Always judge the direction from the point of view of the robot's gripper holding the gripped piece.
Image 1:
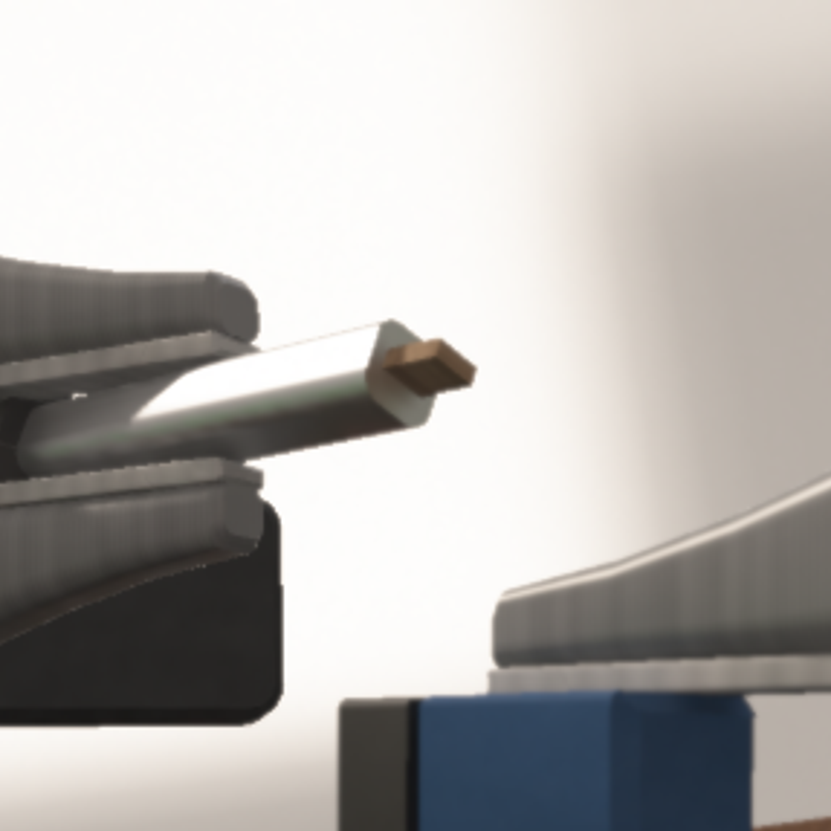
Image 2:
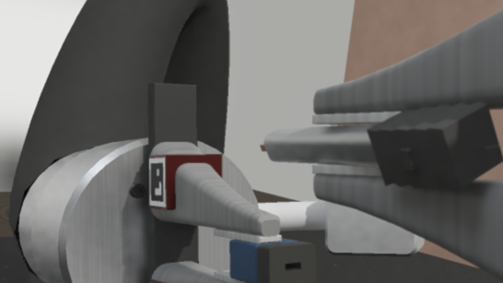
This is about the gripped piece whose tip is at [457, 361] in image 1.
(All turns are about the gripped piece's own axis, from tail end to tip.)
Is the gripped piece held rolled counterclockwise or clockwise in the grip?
counterclockwise
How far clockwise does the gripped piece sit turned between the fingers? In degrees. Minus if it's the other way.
-23
